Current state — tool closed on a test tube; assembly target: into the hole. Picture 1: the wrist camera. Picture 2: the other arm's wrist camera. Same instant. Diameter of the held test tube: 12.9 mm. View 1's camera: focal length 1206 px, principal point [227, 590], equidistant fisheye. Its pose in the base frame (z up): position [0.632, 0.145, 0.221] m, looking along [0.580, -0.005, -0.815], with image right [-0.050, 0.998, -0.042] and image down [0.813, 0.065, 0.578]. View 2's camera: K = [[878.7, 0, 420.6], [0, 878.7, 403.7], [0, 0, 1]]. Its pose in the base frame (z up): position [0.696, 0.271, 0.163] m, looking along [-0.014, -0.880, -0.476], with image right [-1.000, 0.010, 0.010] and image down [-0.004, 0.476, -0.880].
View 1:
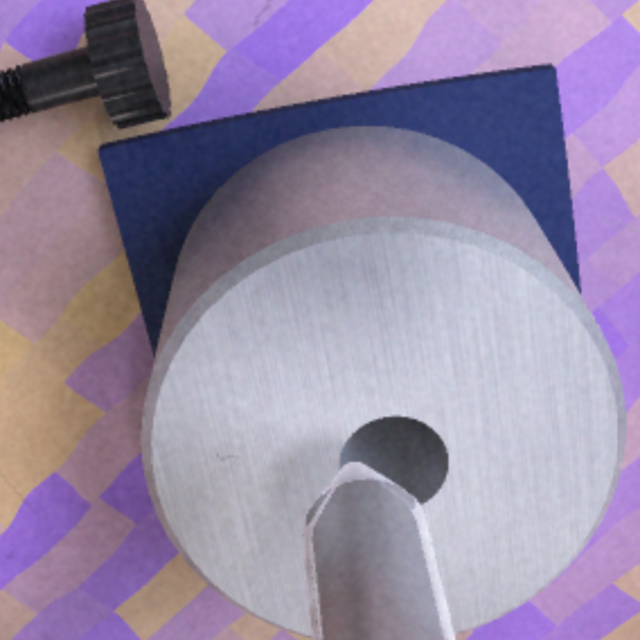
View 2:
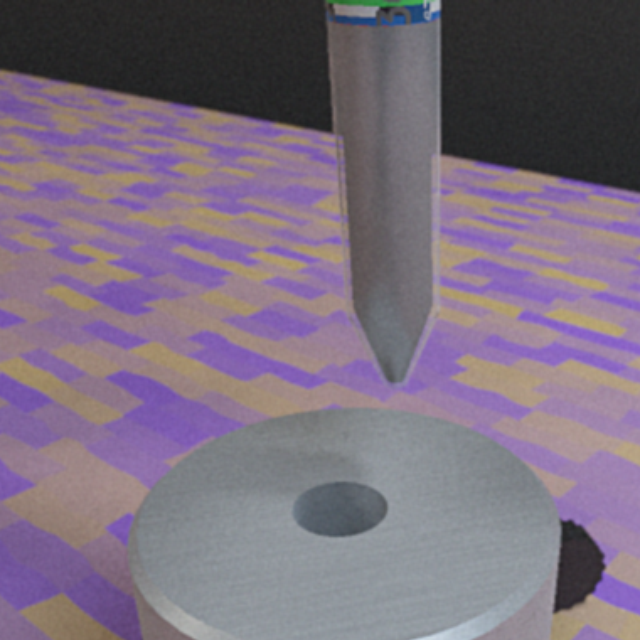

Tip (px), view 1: [354, 473]
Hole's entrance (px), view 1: [394, 465]
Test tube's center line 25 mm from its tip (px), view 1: [378, 612]
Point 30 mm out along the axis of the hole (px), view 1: [414, 604]
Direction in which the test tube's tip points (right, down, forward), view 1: [-0.01, -0.60, 0.80]
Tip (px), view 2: [395, 383]
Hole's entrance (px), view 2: [340, 508]
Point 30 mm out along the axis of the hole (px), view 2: [332, 318]
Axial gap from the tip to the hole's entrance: 17.2 mm
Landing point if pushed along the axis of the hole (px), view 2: [395, 482]
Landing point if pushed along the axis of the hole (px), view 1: [347, 404]
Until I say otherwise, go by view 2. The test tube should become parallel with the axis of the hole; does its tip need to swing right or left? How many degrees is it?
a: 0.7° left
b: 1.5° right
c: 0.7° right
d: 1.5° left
d
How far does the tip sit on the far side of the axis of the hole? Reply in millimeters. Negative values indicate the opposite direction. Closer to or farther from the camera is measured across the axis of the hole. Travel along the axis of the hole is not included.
6.3
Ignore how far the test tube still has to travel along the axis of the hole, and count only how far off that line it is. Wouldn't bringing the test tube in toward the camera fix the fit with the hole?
Yes
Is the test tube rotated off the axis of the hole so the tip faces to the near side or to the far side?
Far side
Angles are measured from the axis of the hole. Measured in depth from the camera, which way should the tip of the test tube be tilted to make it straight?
Toward the camera
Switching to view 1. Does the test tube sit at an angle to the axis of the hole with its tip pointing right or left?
Left
